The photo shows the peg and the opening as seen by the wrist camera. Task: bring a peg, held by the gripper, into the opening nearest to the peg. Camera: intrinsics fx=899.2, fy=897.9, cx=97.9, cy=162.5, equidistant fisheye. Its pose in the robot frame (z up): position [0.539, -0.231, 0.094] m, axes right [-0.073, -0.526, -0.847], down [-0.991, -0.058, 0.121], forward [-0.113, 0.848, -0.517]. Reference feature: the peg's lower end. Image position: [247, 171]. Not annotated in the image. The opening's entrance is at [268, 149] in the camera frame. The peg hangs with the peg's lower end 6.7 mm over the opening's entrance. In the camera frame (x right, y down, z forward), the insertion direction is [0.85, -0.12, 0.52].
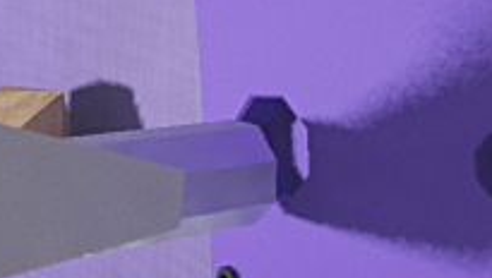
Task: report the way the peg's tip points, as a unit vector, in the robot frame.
[-0.01, -0.05, -1.00]

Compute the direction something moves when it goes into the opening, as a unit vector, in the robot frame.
[0.00, 0.00, -1.00]

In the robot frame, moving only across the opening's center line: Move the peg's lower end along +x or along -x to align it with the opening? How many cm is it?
+x, 0.28 cm

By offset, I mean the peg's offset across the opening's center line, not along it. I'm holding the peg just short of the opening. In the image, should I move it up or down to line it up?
up

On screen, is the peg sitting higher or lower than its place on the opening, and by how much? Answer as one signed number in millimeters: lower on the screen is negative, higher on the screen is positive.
-3.0 mm

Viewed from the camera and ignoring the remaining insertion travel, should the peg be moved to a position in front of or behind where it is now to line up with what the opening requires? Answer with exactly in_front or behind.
behind

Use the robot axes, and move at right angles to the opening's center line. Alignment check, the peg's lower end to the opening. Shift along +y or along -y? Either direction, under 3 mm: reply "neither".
neither

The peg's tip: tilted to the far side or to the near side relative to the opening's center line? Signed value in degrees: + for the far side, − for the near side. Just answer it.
-3

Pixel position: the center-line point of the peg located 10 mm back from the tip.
[198, 178]

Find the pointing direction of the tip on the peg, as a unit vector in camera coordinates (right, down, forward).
[0.87, -0.11, 0.47]

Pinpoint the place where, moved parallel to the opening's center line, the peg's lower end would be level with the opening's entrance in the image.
[276, 166]

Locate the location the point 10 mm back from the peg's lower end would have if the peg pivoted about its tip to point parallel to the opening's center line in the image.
[200, 178]

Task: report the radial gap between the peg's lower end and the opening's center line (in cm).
0.33 cm
